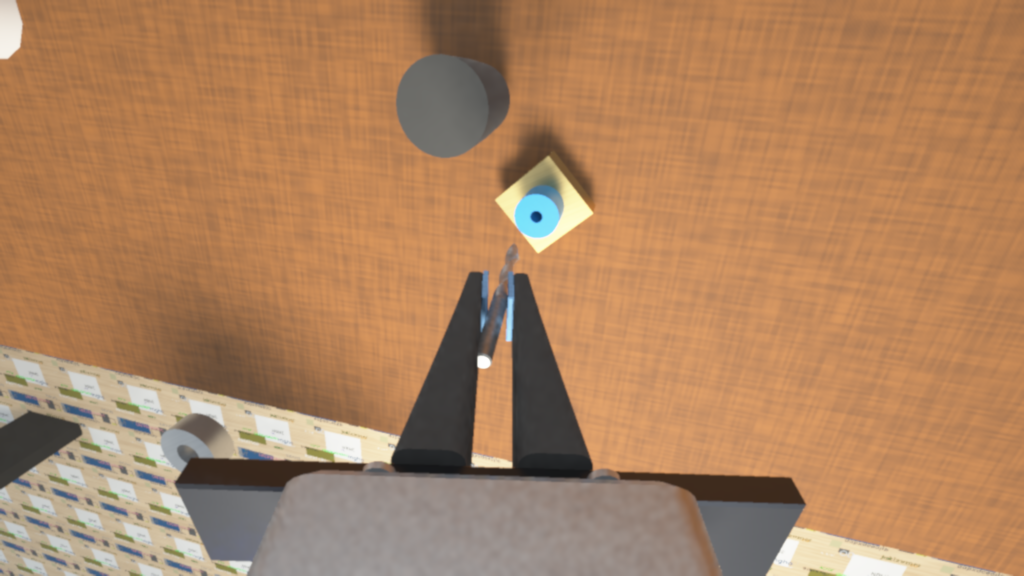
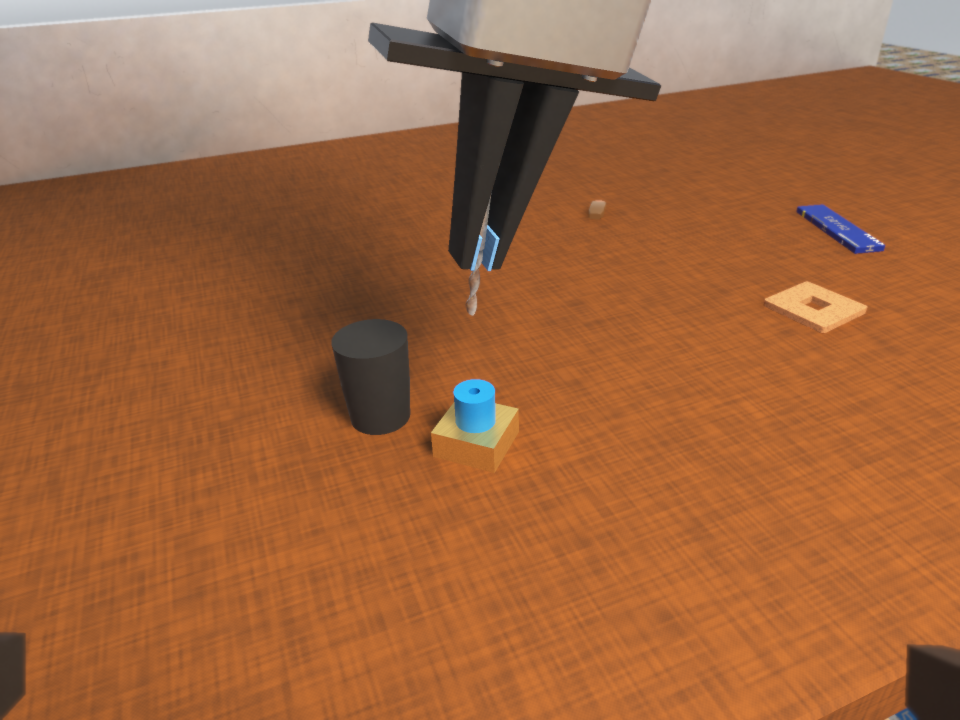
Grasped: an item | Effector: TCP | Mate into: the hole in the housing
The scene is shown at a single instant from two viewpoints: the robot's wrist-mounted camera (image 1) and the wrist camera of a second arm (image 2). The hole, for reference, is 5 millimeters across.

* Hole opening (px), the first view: (536, 216)
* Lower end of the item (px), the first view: (514, 249)
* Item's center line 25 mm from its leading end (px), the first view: (502, 292)
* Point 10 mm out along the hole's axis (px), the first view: (531, 224)
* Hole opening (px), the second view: (474, 391)
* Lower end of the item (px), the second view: (470, 312)
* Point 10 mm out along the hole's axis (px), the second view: (473, 372)
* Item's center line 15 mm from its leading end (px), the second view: (474, 281)
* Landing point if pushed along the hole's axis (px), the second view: (474, 391)
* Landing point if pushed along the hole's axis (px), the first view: (536, 216)
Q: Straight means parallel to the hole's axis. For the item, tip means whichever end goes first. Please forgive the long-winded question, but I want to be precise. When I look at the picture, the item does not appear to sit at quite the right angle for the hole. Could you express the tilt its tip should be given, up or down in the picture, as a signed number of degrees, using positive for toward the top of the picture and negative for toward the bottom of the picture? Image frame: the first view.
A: -9.9°
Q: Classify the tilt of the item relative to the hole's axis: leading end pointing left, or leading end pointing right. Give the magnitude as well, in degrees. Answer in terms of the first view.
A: 4.2 deg left
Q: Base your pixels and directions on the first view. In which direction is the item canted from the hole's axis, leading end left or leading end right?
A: Left
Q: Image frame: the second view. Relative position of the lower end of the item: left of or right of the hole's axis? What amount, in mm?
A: 0.0 mm
